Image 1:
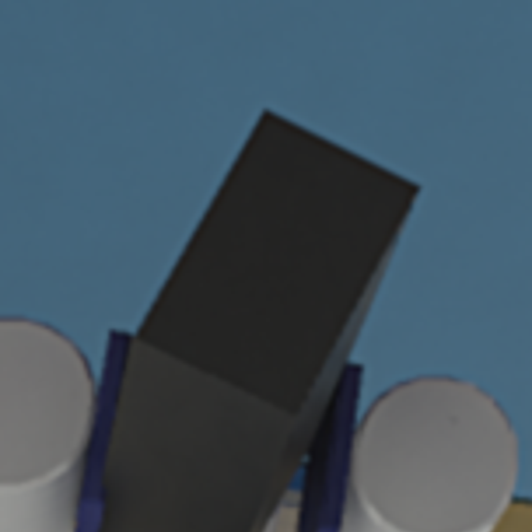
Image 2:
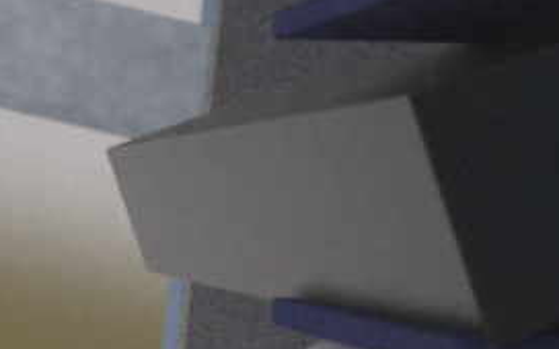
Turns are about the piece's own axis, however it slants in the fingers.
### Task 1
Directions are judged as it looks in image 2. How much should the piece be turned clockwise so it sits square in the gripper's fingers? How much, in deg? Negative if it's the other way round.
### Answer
19
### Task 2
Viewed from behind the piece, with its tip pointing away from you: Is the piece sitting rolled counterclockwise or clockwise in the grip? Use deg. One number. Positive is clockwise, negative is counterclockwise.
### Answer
-19
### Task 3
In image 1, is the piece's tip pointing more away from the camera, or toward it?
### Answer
toward
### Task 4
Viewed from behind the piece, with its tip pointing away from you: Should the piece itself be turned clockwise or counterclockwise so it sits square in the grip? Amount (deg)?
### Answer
clockwise, 19 degrees
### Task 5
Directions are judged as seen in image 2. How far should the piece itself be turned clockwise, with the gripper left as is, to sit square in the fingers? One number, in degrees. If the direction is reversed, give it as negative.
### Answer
19
